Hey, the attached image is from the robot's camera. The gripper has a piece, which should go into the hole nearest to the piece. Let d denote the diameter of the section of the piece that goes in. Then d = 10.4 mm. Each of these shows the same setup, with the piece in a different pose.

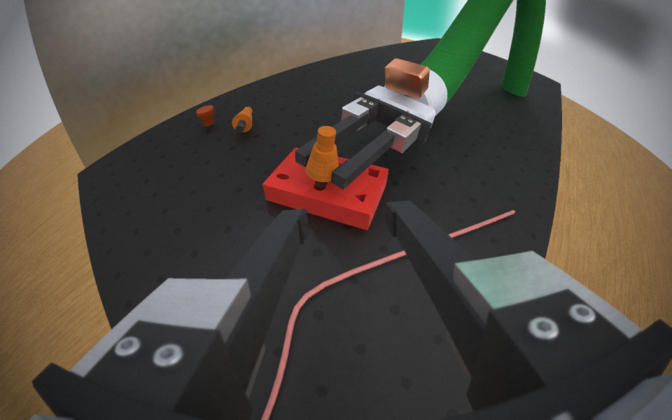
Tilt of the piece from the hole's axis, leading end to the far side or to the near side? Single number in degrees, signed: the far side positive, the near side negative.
7
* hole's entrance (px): (320, 186)
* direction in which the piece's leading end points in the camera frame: [-0.11, 0.60, 0.79]

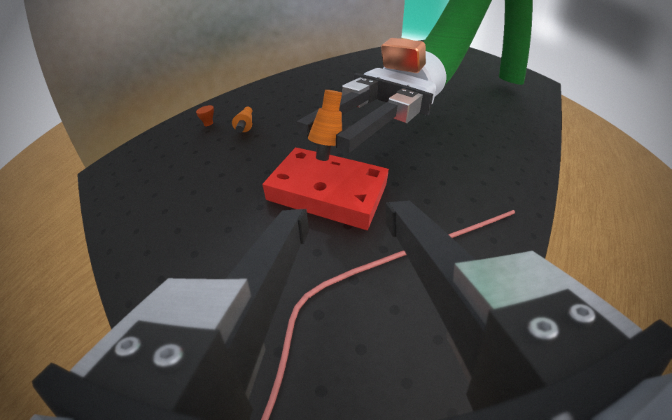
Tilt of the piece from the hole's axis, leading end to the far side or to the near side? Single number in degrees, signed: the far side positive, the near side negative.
-15
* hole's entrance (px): (320, 186)
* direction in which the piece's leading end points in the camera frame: [-0.17, 0.85, 0.49]

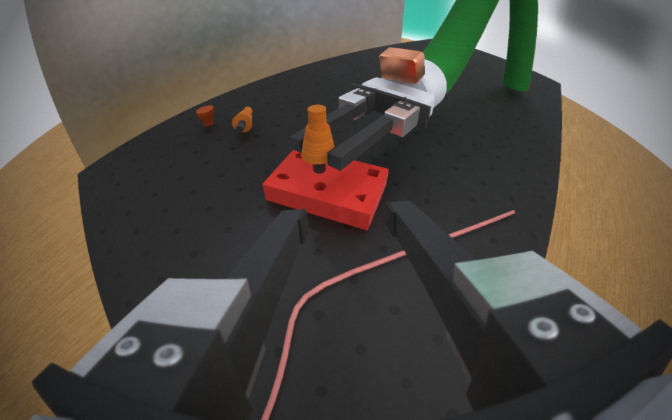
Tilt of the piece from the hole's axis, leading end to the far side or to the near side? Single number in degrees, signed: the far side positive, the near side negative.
0
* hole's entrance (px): (320, 186)
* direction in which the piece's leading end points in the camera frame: [0.00, 0.69, 0.72]

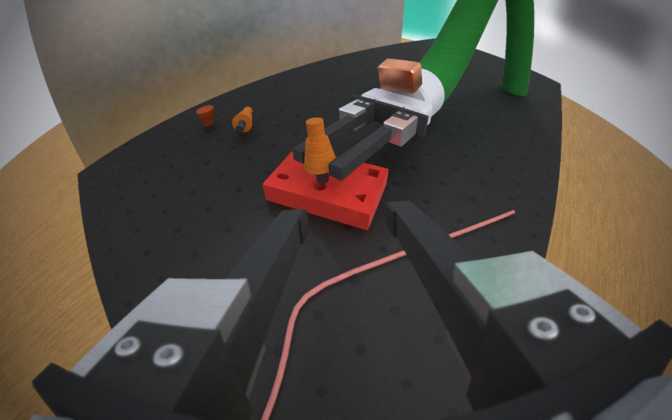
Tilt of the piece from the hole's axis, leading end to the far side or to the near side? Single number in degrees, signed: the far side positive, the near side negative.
-4
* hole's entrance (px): (320, 186)
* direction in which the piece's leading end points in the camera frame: [0.09, 0.74, 0.67]

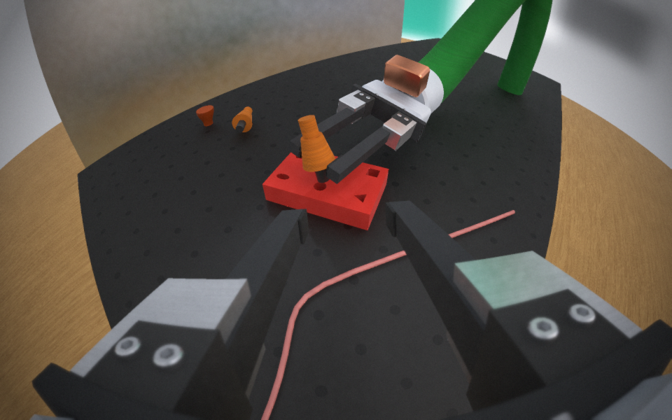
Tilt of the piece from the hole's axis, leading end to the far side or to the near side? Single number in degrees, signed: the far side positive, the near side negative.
-11
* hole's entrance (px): (320, 186)
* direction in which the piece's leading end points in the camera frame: [0.22, 0.79, 0.57]

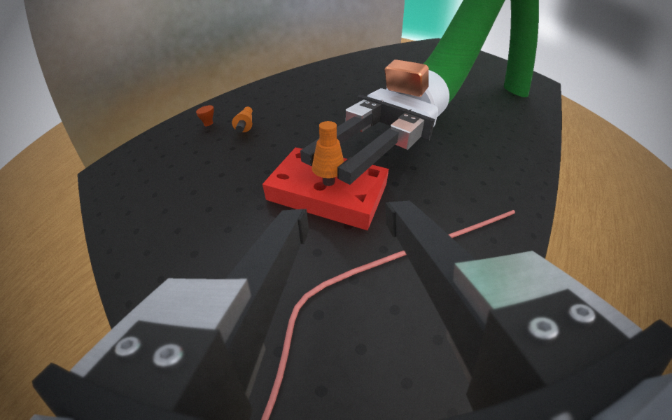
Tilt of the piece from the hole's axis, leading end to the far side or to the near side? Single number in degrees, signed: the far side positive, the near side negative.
0
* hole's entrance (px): (320, 186)
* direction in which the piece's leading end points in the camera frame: [0.00, 0.69, 0.72]

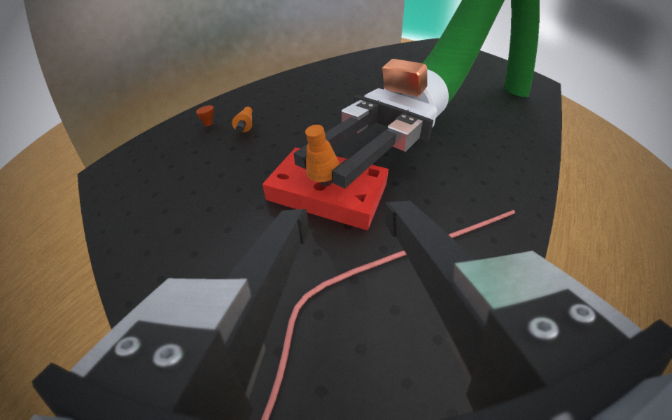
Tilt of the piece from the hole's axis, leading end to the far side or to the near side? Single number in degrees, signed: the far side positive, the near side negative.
8
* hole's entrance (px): (320, 186)
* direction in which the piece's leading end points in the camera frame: [0.12, 0.57, 0.81]

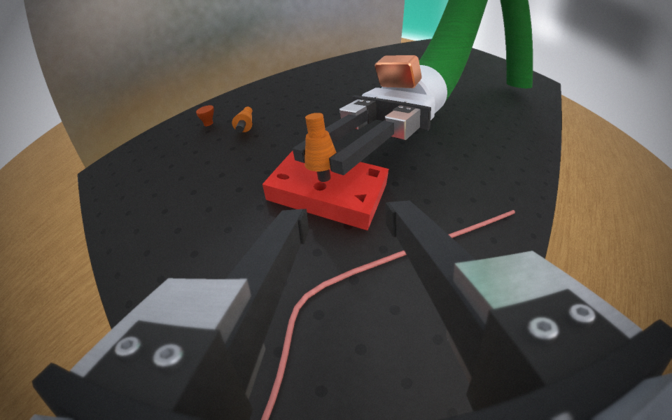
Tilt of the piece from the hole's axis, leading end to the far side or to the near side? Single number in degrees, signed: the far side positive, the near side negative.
-6
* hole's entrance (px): (320, 186)
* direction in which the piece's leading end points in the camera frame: [0.11, 0.76, 0.64]
